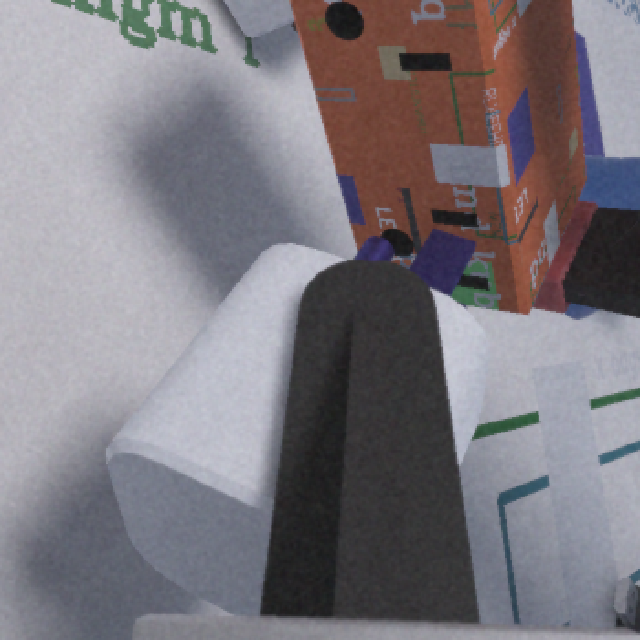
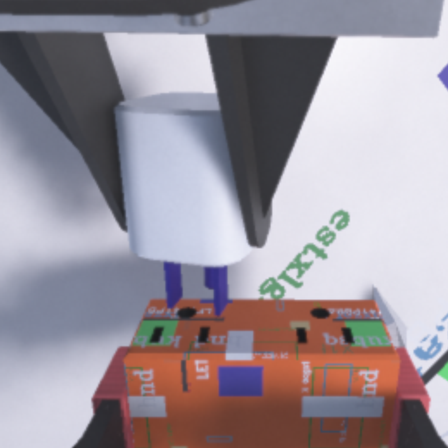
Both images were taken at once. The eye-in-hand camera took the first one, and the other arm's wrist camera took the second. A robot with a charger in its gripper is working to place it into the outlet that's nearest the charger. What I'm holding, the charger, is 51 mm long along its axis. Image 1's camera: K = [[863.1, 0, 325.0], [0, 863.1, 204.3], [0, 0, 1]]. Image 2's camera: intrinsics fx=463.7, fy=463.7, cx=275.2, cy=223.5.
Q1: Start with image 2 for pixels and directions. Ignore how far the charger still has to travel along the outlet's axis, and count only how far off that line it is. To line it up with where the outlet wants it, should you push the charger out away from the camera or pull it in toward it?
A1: Push out
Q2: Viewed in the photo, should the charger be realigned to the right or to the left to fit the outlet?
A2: Left
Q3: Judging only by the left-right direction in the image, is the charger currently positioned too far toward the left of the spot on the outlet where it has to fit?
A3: No
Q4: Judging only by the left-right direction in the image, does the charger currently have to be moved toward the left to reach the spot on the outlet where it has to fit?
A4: Yes
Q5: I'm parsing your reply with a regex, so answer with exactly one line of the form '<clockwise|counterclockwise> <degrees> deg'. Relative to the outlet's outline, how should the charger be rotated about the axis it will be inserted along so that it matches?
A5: counterclockwise 14 deg
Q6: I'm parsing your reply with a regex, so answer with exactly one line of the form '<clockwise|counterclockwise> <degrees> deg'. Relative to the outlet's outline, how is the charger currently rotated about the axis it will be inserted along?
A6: clockwise 14 deg
